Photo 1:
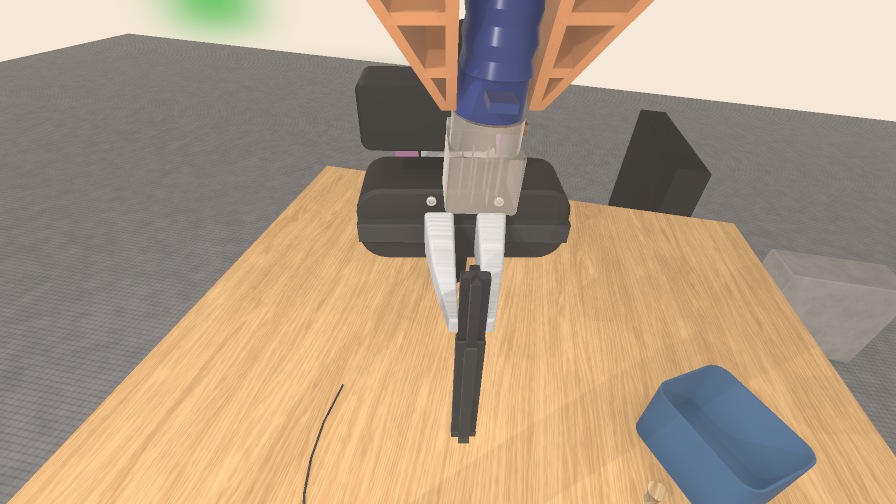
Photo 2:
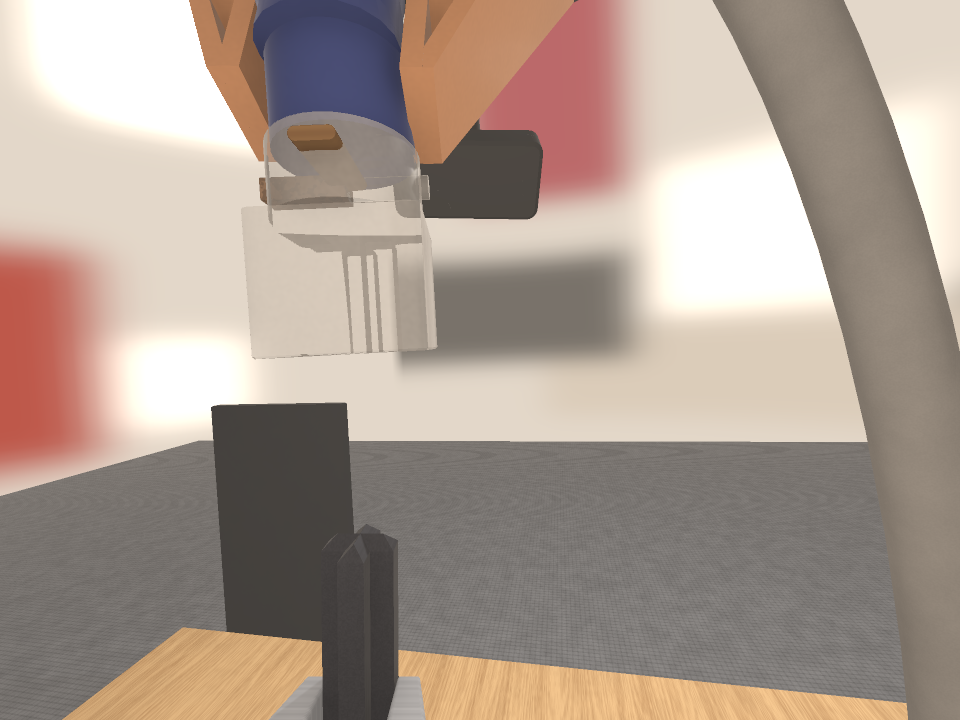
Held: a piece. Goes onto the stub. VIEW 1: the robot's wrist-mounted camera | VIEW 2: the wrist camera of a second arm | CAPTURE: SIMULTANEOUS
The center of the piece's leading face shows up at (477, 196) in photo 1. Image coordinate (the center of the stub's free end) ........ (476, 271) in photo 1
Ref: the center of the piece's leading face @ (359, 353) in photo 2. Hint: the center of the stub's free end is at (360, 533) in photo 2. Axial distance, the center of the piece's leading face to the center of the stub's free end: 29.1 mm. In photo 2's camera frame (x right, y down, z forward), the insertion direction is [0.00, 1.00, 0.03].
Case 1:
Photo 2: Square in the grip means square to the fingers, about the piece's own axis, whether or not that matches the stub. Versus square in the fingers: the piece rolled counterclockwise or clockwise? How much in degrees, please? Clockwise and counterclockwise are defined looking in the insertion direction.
Counterclockwise, 3 degrees

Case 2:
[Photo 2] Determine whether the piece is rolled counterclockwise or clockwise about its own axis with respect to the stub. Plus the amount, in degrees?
Counterclockwise, 2 degrees

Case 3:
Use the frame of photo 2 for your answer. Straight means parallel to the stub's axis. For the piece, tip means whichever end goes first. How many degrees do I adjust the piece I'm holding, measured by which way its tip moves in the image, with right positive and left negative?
-3°

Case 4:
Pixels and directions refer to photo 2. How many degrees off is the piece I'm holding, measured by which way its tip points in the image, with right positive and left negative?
3°

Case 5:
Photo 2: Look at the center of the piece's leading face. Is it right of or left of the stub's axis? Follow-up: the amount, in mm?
Right, 0.1 mm

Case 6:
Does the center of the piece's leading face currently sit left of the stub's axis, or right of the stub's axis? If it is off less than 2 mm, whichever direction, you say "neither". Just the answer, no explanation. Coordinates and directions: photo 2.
neither

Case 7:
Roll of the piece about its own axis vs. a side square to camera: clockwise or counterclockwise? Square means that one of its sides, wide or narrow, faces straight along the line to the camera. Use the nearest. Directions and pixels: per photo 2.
Clockwise

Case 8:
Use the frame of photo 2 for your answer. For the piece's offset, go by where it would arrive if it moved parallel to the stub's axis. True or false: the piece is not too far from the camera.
True

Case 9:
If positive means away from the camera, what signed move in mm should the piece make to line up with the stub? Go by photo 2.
+3.9 mm
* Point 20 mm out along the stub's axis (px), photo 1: (479, 225)
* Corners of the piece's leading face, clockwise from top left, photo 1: (442, 179), (505, 181), (516, 216), (445, 213)
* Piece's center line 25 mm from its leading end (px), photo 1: (487, 121)
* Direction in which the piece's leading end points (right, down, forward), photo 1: [-0.07, 0.79, 0.61]
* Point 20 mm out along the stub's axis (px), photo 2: (359, 409)
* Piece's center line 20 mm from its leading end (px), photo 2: (350, 218)
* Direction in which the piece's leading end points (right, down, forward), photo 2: [0.05, 1.00, 0.04]
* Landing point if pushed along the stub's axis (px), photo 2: (361, 544)
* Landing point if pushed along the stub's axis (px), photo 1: (472, 264)
